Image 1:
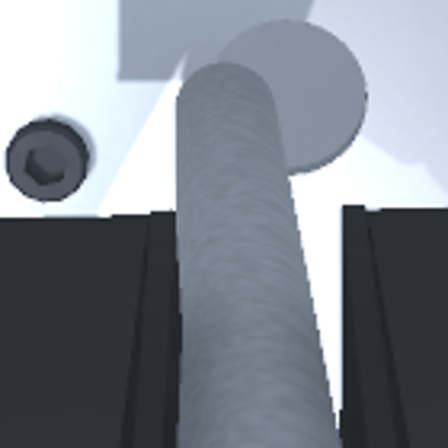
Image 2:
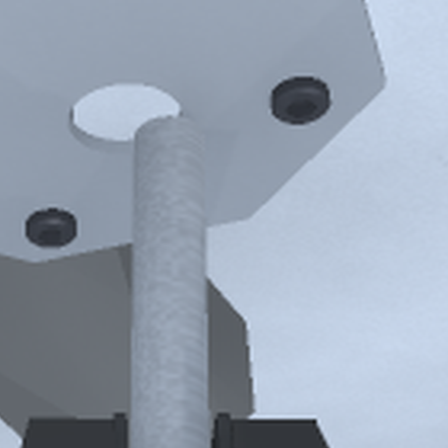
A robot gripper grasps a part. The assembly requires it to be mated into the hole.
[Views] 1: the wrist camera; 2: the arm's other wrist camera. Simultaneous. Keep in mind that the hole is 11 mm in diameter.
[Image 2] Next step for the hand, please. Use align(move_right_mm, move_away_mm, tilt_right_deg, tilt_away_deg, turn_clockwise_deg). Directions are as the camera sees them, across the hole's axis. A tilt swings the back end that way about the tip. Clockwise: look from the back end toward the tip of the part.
align(-4.1, -0.3, 2, 2, 0)
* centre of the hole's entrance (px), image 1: (286, 99)
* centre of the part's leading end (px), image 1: (225, 111)
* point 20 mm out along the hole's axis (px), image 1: (295, 199)
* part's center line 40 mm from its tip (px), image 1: (253, 393)
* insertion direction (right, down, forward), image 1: [-0.10, -0.39, 0.92]
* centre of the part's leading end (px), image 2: (168, 138)
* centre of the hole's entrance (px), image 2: (125, 120)
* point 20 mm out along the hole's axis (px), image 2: (131, 297)
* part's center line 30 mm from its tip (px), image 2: (169, 412)
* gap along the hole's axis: 2 mm
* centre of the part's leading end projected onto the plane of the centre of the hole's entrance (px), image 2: (167, 119)
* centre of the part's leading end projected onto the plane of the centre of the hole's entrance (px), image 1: (225, 102)
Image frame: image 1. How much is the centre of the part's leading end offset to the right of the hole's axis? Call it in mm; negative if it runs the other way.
-4
